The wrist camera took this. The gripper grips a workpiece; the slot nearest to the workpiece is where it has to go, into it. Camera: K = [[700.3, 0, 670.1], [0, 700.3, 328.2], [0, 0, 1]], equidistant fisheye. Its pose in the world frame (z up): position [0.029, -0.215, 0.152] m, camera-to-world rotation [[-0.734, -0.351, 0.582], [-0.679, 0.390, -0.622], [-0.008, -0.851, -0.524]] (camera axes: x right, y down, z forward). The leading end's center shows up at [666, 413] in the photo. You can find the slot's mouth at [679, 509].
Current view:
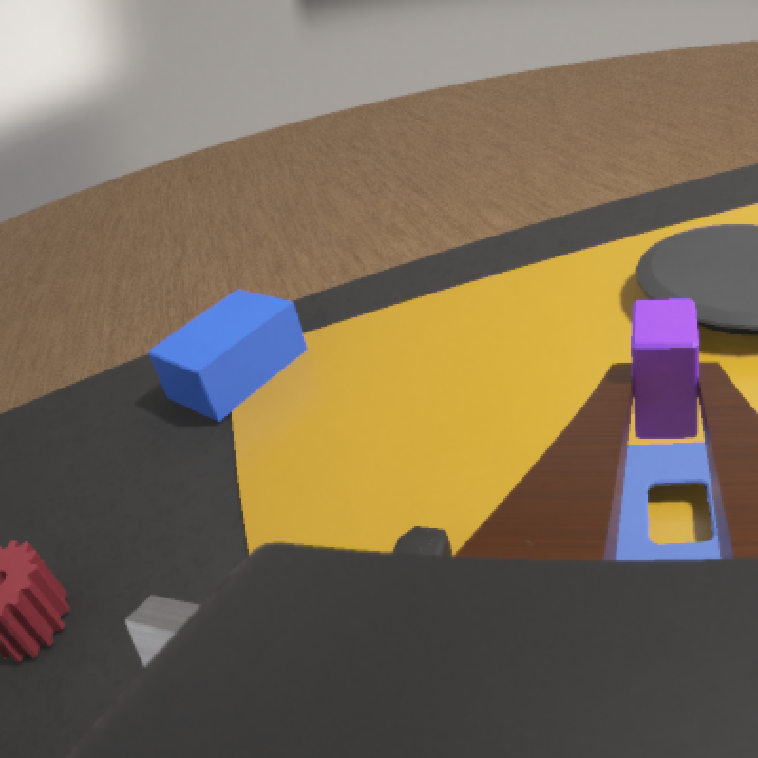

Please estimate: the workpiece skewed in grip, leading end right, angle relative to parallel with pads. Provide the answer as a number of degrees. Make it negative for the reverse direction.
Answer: 0

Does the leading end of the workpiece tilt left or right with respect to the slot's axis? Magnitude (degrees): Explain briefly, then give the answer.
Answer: Leading end at [666, 413]
20 mm back along its center line: [664, 343]
If it were straight, that would be at [665, 344]
The difference has a component of 0.2 px left
At about 4.39 px/mm, that's 0.2 / 4.39 = 0.0 mm
Its rear end leans asin(0.0 / 20) = 0° that way
Final answer: 0°

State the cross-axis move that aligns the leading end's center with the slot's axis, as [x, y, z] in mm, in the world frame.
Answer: [-0.3, -4.3, 0.0]

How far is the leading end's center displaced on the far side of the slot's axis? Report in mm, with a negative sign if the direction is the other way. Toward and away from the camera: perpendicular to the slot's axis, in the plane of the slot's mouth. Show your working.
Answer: Leading end at [666, 413], slot at [679, 509]
Gap along the axis ≈ 37.2 mm
Pushed straight in, it lands at [667, 517]
Its miss has a component of 7.6 px closer to the camera
Scale that way ≈ 2.59 px/mm
Offset = 7.6 / 2.59 = 2.9 mm
Final answer: -2.9

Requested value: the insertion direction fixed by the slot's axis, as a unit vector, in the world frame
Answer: [0.00, 0.00, -1.00]

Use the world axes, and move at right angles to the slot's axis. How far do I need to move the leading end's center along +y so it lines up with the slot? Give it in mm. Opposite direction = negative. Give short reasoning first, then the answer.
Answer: Move right ≈ 3.1 mm, along [-0.73, -0.68, 0.00]
Move farther from the camera ≈ 3.0 mm, along [0.68, -0.73, 0.00]
y: 3.1 × -0.68 + 3.0 × -0.73 = -4.3 mm
Final answer: -4.3
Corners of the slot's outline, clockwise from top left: [646, 482], [705, 479], [714, 539], [649, 542]
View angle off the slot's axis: 44°
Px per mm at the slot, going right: 3.6
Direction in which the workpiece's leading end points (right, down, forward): [0.01, 0.86, 0.51]
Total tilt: 1°
